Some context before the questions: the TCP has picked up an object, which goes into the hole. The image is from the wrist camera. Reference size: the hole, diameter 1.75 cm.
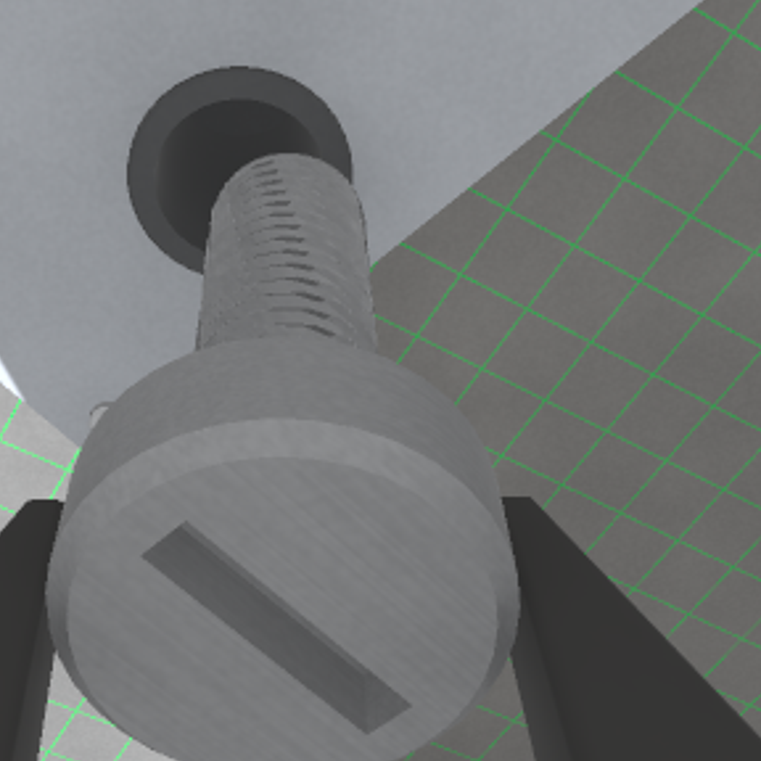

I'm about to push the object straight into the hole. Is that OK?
Not yet. Tilt the object's tail end 2° right, pivoting on its tip. Shift the object 5 mm left and 4 mm toward the camera. Then slide it straight in.
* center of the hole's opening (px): x=240, y=181
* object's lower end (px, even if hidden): x=288, y=222
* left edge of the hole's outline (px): x=154, y=185
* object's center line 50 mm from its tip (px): x=283, y=519
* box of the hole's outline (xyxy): [155, 99, 325, 258]
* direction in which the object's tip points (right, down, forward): [0.02, -0.53, 0.85]
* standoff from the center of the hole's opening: 2 mm
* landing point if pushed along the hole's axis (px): x=287, y=214
